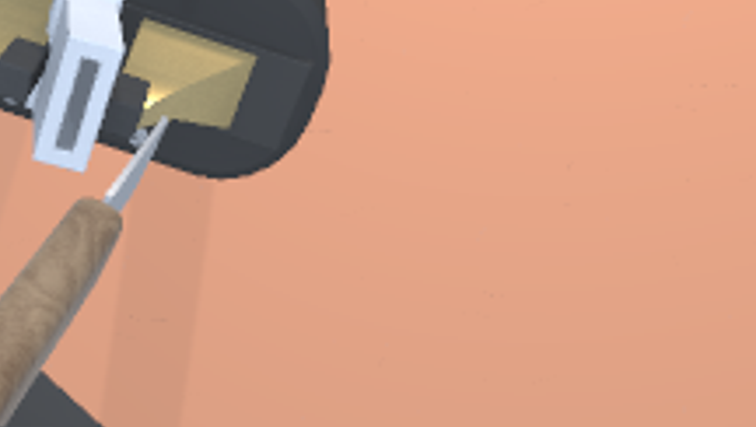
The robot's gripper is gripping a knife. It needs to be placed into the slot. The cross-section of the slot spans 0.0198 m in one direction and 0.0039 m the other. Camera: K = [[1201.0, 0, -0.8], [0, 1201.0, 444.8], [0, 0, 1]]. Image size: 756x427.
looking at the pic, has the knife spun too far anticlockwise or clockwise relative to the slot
clockwise
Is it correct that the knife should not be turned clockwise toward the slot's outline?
Yes
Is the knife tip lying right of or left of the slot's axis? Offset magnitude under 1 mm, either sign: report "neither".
Right
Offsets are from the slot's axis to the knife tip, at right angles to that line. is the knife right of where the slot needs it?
yes
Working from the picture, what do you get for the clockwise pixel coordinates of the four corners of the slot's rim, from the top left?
(82, 58), (100, 63), (72, 153), (54, 148)
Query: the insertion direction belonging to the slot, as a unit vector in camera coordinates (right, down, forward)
[0.03, -0.58, 0.81]
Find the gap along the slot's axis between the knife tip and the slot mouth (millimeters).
11.1 mm
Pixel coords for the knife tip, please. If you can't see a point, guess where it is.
(156, 144)
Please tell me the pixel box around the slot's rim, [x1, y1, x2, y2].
[54, 58, 100, 153]
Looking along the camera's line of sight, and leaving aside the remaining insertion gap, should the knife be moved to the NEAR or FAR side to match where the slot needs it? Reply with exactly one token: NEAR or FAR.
NEAR
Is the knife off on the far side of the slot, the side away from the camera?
Yes
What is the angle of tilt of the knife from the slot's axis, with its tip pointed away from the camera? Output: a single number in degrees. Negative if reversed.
7
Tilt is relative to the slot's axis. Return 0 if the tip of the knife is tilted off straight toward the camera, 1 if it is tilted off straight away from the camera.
1
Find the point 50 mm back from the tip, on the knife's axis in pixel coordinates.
(93, 231)
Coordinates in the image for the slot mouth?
(77, 107)
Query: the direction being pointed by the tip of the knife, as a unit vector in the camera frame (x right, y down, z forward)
[0.31, -0.50, 0.81]
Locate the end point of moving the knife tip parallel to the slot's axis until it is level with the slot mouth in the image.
(151, 124)
